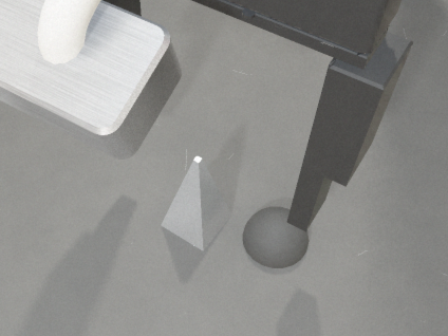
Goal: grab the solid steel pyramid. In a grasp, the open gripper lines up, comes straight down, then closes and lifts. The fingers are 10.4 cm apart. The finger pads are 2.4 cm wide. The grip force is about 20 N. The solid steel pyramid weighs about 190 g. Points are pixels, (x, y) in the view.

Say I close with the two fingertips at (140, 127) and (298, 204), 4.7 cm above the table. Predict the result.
It's held firmly, and lifts cleanly.
